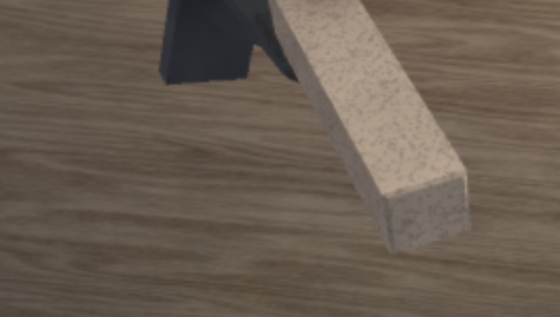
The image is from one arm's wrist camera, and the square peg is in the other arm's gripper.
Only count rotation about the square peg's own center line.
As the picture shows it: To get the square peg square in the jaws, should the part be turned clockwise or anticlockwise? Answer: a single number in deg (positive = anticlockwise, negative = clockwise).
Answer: -18
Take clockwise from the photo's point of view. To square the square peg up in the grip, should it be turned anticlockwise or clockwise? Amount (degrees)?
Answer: 18° clockwise
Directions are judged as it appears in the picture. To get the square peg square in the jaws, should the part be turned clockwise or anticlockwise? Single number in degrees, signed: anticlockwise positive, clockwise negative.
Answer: -18
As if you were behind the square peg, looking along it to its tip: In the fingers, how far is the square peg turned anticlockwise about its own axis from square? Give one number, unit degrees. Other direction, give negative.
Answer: -18
